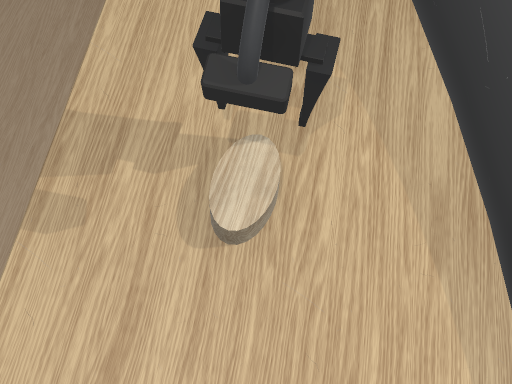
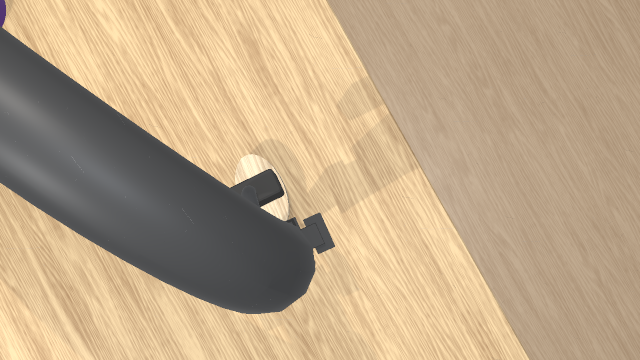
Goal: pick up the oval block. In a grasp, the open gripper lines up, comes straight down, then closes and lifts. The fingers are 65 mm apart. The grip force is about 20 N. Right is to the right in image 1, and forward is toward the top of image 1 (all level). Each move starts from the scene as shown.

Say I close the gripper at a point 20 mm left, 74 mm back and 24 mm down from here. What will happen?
It's held firmly, and lifts cleanly.

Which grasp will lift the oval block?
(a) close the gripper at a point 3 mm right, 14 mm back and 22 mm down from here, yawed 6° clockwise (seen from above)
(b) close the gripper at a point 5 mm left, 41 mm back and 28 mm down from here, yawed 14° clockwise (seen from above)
(b)

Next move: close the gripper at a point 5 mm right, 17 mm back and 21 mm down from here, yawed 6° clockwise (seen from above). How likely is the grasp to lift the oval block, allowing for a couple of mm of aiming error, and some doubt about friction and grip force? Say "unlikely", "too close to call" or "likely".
unlikely

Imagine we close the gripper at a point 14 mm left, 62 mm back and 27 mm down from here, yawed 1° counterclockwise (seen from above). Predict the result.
It's held firmly, and lifts cleanly.

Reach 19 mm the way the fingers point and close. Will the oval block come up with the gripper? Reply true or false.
false

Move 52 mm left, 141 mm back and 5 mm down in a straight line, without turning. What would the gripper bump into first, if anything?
Nothing
